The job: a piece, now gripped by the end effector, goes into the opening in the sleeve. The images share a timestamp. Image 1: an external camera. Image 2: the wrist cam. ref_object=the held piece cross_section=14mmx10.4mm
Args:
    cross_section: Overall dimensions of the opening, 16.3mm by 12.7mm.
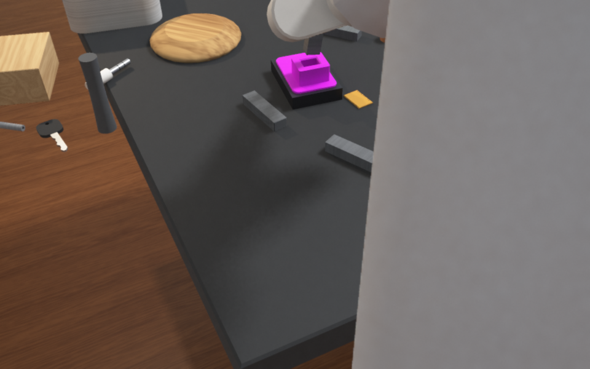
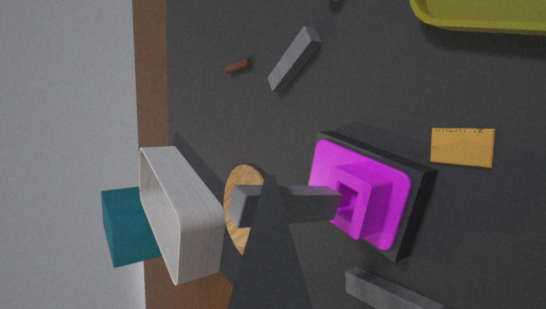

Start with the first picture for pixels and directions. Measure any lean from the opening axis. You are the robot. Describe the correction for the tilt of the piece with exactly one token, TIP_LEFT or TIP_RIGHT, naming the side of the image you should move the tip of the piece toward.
TIP_RIGHT
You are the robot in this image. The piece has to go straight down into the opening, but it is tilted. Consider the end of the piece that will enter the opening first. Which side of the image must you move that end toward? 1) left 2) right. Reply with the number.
2
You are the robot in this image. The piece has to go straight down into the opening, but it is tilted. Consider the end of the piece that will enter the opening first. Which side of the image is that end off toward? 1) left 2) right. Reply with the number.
1
